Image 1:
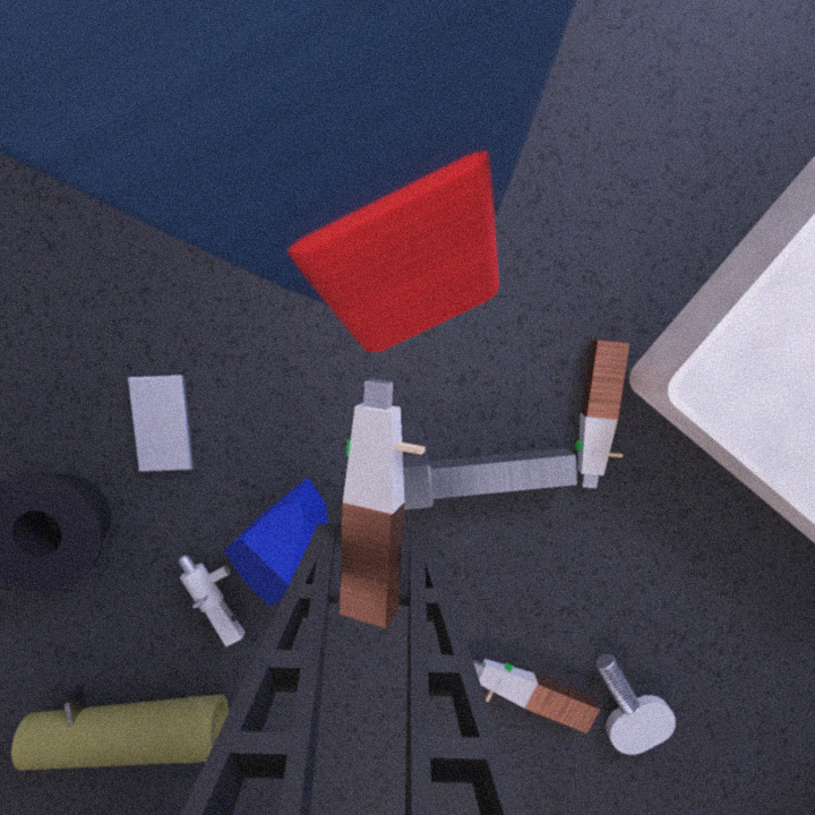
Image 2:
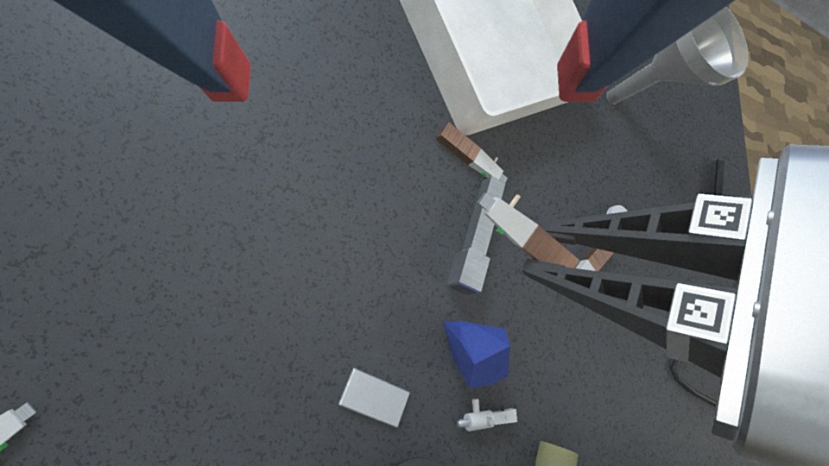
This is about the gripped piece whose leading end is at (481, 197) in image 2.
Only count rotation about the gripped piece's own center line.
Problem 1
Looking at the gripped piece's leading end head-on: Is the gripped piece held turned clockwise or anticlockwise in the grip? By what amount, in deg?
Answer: Clockwise, 23°
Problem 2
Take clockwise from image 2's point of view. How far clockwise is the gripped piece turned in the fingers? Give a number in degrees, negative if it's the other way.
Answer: 23
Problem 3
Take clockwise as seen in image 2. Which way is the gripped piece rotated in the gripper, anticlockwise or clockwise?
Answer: Clockwise
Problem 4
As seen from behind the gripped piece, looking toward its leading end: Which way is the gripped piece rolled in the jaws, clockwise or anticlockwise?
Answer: Anticlockwise
